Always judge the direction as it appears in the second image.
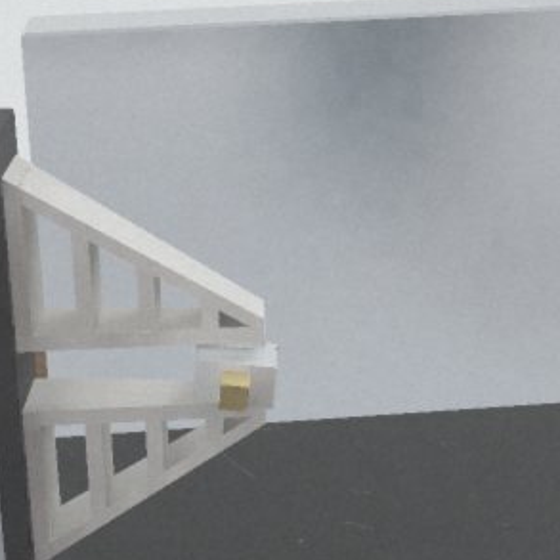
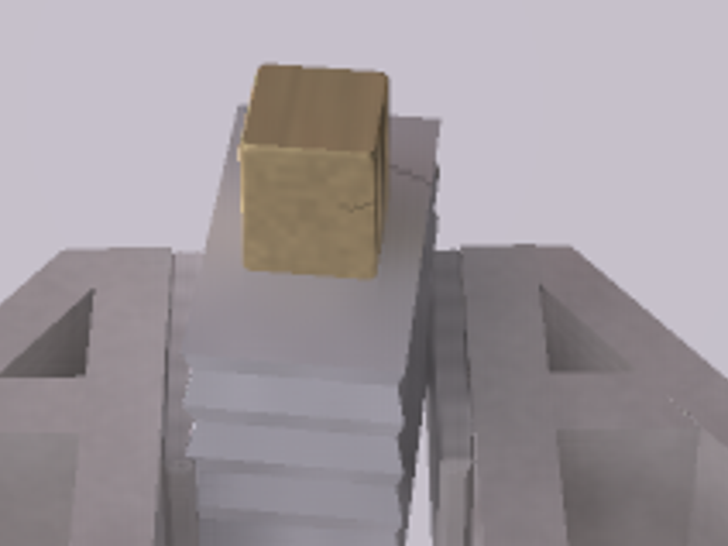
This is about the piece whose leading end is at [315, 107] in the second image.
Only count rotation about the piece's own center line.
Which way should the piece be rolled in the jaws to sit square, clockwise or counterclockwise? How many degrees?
7° counterclockwise
